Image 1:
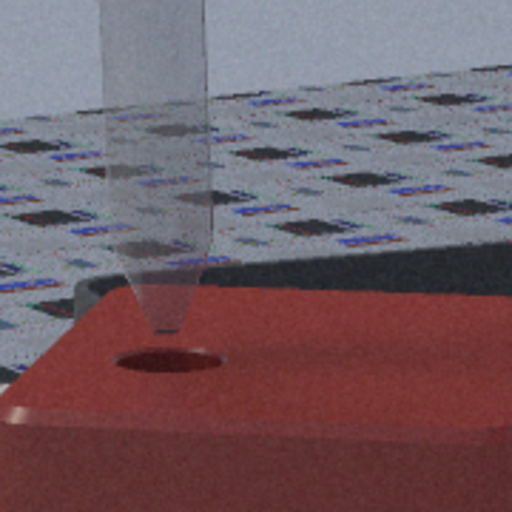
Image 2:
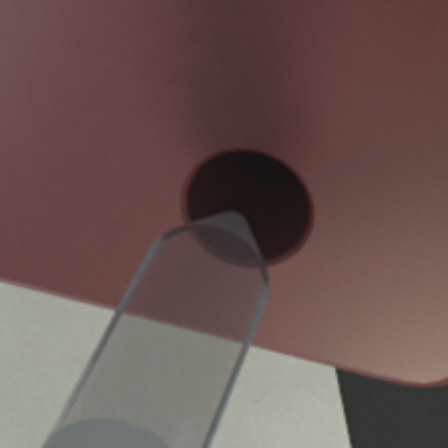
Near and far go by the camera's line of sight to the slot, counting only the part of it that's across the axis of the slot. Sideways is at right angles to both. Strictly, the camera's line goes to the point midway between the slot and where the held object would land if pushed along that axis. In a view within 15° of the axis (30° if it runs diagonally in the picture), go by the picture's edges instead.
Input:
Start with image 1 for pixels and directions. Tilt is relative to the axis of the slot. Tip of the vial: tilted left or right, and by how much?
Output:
Right by 3°
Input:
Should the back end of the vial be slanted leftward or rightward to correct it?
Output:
It should be slanted rightward.
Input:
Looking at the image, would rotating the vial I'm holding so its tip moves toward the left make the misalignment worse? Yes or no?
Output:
No
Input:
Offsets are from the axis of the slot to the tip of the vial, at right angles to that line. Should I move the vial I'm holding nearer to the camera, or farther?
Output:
I should move it nearer.
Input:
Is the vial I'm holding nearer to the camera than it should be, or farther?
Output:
It's farther than it should be.
